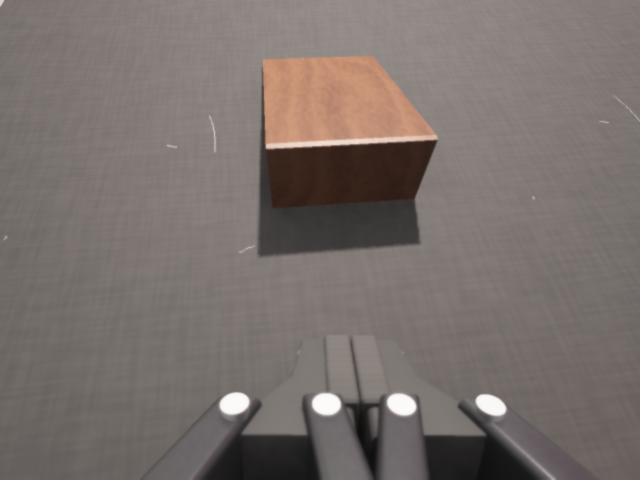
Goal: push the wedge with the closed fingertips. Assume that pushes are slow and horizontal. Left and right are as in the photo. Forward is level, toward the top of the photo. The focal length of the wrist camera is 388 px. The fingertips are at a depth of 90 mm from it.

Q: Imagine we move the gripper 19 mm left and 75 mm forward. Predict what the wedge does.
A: It slides, and turns clockwise by about 15° (seen from above).
